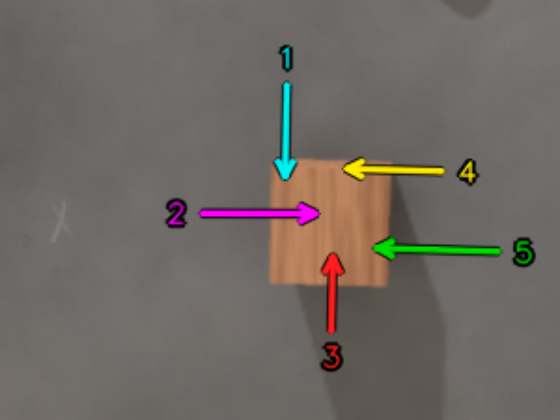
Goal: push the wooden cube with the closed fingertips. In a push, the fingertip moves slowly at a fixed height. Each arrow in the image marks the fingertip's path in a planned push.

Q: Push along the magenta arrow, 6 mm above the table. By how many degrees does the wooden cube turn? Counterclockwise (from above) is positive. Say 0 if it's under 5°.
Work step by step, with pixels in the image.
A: The push goes from (202, 213) to (315, 213).
In the image, it goes mostly right.
The center of mass is at (334, 218). Projected to the push's height, it's at (337, 213).
The push's line passes through the center of mass.
Pushing right, through the center of mass, slides it with almost no turn.
Answer: 0
